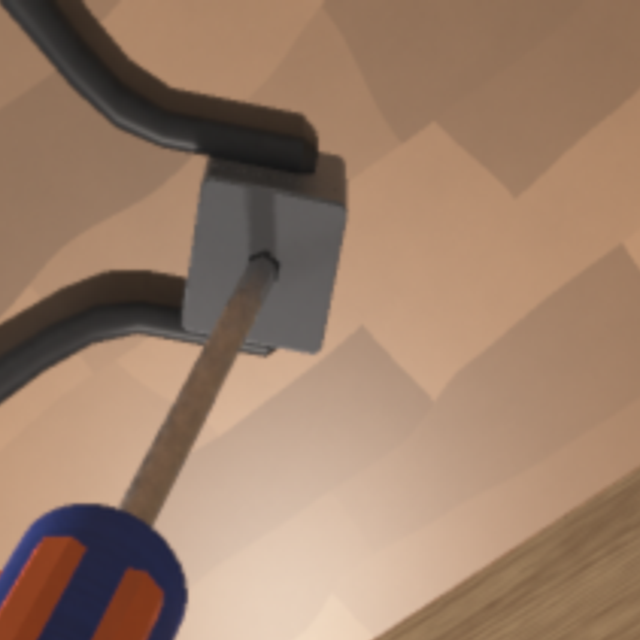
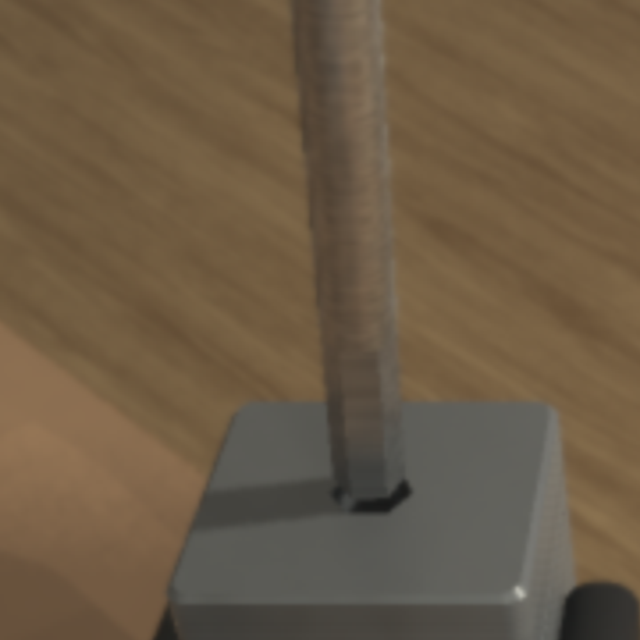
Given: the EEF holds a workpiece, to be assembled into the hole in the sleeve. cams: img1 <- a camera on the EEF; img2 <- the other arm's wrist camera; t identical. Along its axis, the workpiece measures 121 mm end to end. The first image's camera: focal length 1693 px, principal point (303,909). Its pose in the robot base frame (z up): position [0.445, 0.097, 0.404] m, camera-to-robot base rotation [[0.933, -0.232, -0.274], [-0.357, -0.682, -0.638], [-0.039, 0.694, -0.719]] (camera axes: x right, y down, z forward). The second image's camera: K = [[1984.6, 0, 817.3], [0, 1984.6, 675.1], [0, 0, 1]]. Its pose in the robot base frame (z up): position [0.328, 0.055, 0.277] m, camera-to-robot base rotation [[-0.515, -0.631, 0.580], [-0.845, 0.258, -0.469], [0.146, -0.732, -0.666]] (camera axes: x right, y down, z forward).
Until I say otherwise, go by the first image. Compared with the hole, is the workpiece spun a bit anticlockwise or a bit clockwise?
anticlockwise
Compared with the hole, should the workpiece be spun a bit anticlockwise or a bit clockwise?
clockwise
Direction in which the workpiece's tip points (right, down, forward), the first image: [0.17, -0.65, 0.74]
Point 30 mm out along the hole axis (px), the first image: (254,351)
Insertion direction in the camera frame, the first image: [0.01, -0.58, 0.81]
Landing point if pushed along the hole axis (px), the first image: (262,268)
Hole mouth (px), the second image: (371,491)
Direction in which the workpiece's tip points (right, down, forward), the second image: [-0.12, 0.63, 0.76]
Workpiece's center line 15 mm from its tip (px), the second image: (352,241)
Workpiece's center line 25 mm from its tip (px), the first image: (216,359)
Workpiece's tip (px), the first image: (262,270)
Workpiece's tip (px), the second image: (369,479)
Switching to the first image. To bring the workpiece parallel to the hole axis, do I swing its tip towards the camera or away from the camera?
Away
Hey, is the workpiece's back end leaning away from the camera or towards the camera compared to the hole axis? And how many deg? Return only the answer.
7 deg away
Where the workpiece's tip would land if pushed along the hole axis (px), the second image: (371,492)
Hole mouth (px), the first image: (263,268)
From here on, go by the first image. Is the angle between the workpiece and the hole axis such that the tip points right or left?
Right
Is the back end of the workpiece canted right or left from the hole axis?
Left
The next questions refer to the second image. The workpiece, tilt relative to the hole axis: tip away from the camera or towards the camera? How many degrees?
10 deg away
